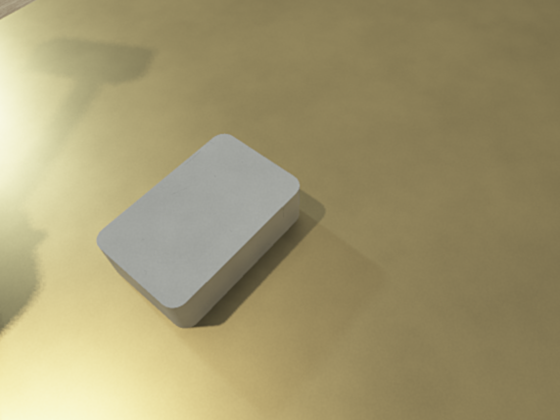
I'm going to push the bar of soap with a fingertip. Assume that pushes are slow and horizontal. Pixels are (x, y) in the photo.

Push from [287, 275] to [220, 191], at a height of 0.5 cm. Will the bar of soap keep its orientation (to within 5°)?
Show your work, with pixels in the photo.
In the photo, it goes mostly up.
The center of mass is at [205, 224]. Projected to the push's height, it's at [208, 232].
The push's line passes right of the center of mass.
Pushing up, right of the center of mass, turns it counterclockwise.
Answer: No.
